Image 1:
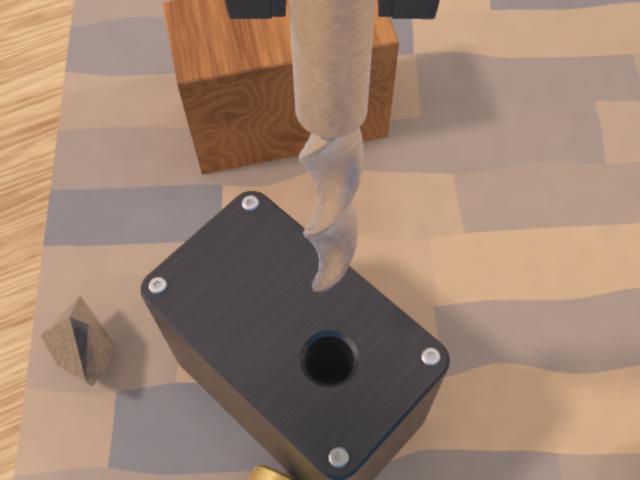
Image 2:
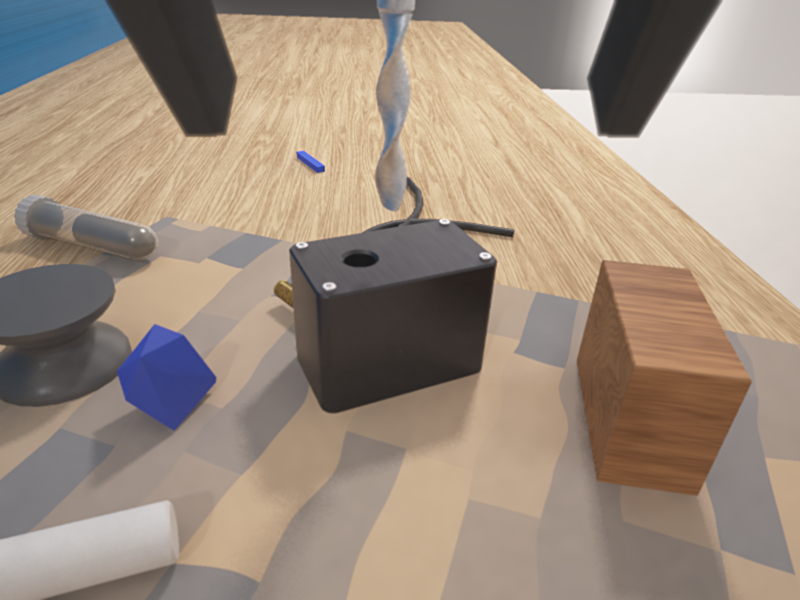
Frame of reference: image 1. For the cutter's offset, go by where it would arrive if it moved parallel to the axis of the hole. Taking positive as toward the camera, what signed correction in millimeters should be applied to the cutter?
+12.7 mm
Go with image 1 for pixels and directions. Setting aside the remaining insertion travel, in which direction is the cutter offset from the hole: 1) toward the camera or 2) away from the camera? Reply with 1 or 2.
2
